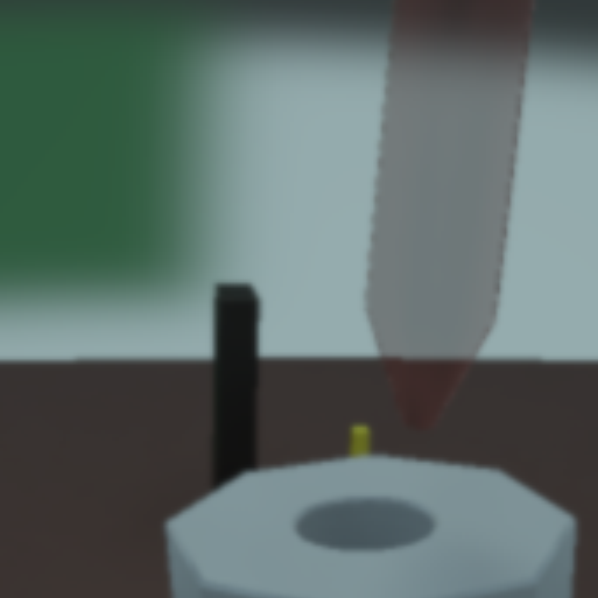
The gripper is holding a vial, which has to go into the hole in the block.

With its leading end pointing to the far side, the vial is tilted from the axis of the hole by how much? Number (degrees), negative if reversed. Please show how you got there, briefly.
If it were straight, the vial would be seen about 74° from end-on
It's seen about 72° from end-on
Its rear end leans 74 - 72 = 2° to the near side, so its leading end points to the far side
Answer: +2

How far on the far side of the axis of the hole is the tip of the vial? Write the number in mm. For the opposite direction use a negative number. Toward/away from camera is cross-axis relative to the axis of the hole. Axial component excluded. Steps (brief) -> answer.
Leading end at [418, 424], hole at [365, 521]
Gap along the axis ≈ 10.8 mm
Pushed straight in, it lands at [418, 503]
Its miss has a component of 17.4 px to the far side
Scale that way ≈ 2.87 px/mm
Offset = 17.4 / 2.87 = 6.1 mm
Answer: +6.1

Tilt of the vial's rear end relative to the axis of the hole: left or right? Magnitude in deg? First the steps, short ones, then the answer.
Leading end at [418, 424]
50 mm back along its center line: [461, 22]
If it were straight, that would be at [417, 20]
The difference has a component of 43.2 px right
At about 8.52 px/mm, that's 43.2 / 8.52 = 5.1 mm
Its rear end leans asin(5.1 / 50) = 6° that way, so its leading end points left
Answer: right, 6°
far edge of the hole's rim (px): [366, 497]
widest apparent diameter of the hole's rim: 139 px
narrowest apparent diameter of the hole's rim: 52 px
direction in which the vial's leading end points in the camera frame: [-0.10, 0.93, 0.36]
